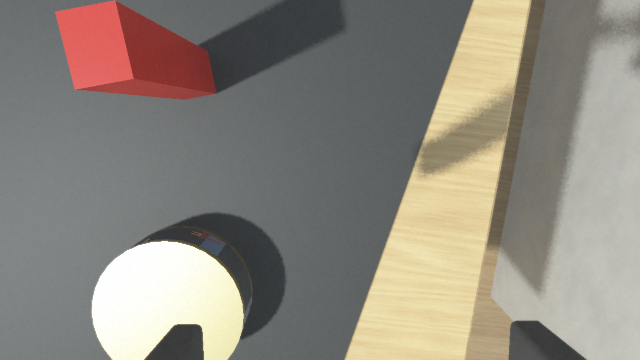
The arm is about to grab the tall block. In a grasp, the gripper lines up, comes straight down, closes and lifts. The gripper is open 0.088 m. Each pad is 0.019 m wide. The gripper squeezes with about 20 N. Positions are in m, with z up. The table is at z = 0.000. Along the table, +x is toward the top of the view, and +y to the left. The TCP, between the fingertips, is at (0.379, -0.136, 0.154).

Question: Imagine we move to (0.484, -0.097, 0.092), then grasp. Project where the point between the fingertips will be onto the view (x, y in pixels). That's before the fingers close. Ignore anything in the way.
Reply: (246, 18)

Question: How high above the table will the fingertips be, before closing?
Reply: 0.092 m

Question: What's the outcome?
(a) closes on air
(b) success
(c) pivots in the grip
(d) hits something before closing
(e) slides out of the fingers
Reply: d
